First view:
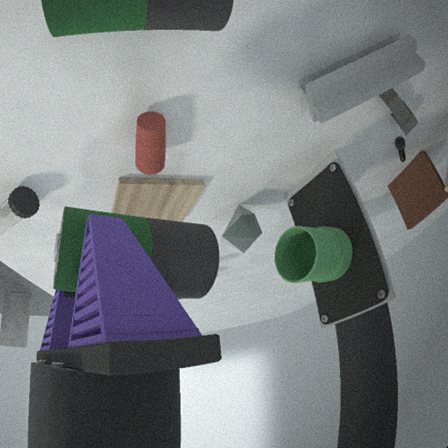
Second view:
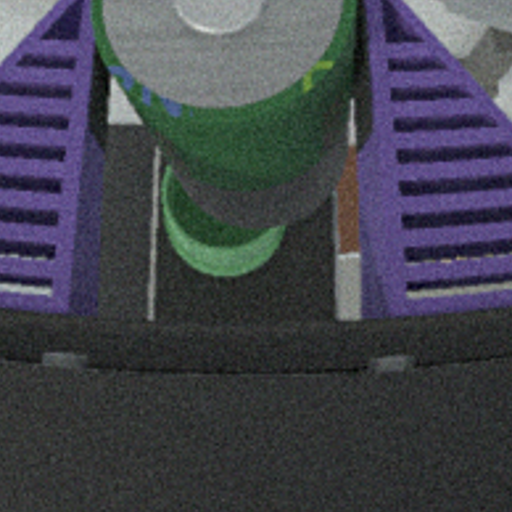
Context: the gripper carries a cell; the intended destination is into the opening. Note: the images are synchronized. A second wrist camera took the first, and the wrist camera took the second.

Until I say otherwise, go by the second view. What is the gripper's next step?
Swing the cell's tail end 6.4° right and 3.5° down in the image, pivoting on its tip. Move the cell 7 mm left and 8 mm up in the image. Then slide it straight in.
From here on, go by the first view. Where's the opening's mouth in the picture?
(294, 254)
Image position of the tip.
(199, 261)
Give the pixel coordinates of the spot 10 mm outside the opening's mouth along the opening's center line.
(286, 254)
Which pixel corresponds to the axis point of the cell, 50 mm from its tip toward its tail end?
(85, 251)
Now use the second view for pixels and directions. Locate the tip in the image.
(260, 144)
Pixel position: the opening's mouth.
(225, 191)
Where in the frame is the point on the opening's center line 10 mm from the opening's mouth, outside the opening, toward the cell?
(225, 184)
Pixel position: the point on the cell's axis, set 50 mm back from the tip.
(231, 32)
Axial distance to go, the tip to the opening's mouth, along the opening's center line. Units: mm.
89 mm
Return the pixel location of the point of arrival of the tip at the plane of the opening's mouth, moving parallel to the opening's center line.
(249, 218)
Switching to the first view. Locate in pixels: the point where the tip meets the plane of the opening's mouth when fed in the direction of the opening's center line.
(306, 261)
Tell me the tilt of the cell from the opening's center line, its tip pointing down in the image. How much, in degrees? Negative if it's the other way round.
0.6
